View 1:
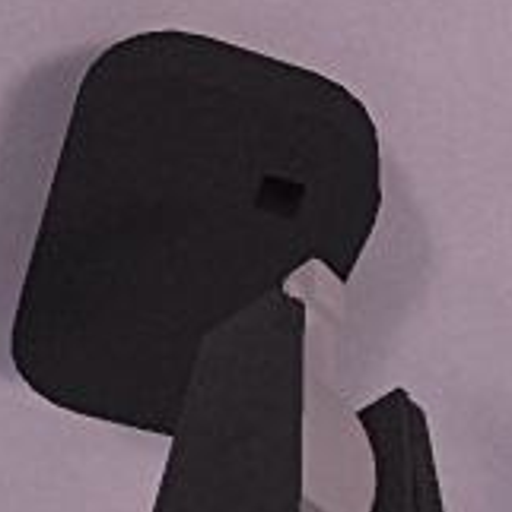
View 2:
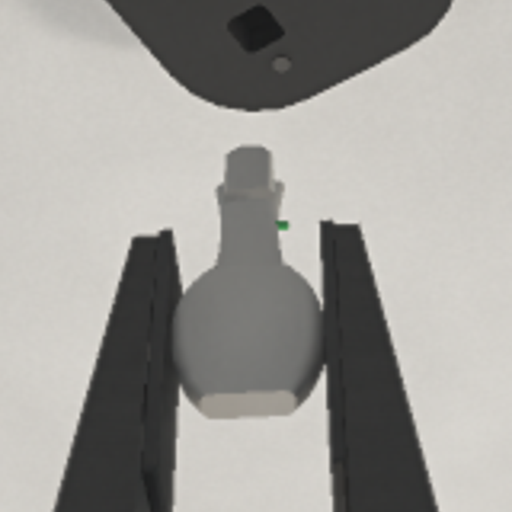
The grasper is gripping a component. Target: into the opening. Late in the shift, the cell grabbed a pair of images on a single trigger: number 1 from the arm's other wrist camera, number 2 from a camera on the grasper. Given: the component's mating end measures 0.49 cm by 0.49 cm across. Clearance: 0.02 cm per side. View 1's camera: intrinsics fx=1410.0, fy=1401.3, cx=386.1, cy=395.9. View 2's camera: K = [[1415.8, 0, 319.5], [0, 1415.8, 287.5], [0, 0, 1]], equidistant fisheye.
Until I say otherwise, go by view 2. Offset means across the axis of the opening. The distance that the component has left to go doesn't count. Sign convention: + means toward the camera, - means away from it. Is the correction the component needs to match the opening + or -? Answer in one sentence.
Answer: The correction is +.
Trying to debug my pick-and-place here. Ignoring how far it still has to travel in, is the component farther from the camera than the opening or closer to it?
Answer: Farther
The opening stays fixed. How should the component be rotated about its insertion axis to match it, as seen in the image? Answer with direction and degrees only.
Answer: counterclockwise 29 degrees
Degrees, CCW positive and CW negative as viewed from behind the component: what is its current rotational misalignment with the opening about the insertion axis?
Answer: -29°
